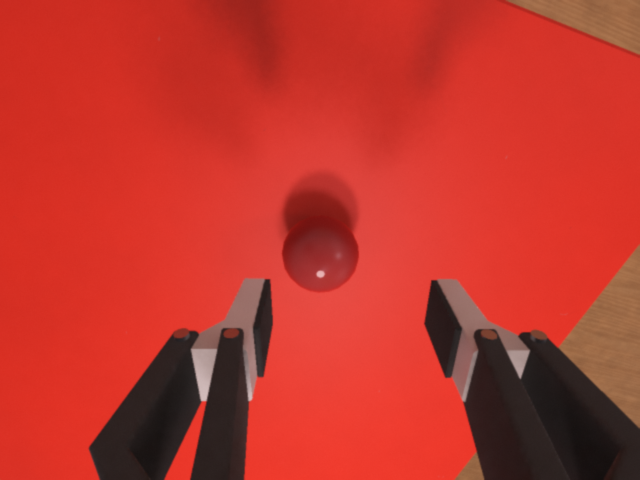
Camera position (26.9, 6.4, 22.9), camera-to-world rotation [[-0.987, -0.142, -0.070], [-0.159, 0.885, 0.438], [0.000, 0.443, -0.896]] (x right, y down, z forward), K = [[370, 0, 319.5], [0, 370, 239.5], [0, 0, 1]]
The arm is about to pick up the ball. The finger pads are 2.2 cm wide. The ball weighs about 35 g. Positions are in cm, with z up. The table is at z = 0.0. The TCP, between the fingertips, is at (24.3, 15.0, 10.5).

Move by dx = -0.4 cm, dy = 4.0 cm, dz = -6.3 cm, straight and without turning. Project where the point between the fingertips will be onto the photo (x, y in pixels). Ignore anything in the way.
(336, 294)

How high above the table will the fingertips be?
4.2 cm

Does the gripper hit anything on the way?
No

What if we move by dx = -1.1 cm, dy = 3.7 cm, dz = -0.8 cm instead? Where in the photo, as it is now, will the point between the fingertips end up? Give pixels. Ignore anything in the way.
(355, 358)

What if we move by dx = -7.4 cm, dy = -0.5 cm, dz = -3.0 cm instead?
(495, 277)

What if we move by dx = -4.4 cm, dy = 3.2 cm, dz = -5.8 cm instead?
(405, 296)

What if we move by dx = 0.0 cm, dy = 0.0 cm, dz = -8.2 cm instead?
(339, 221)
